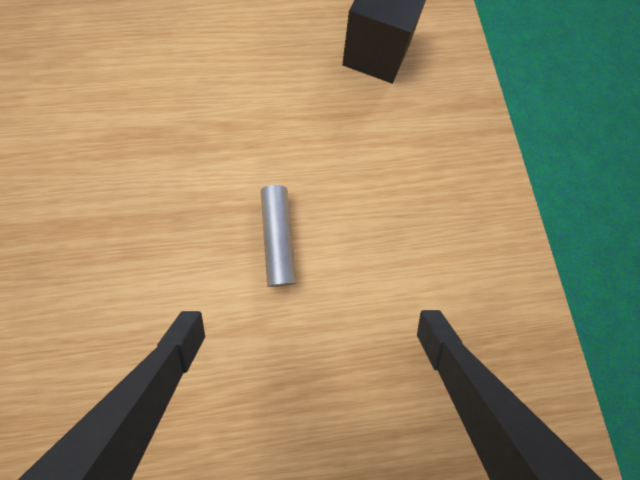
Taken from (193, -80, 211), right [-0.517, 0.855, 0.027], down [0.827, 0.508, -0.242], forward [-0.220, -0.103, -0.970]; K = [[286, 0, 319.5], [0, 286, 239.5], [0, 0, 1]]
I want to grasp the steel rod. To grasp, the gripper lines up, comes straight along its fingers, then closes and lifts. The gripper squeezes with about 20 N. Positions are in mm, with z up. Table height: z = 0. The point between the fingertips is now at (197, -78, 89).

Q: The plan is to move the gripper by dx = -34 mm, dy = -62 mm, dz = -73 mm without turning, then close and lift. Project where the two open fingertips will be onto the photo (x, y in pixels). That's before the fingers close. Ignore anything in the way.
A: (198, 229) and (324, 229)

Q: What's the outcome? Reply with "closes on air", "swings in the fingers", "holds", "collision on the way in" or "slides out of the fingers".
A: holds
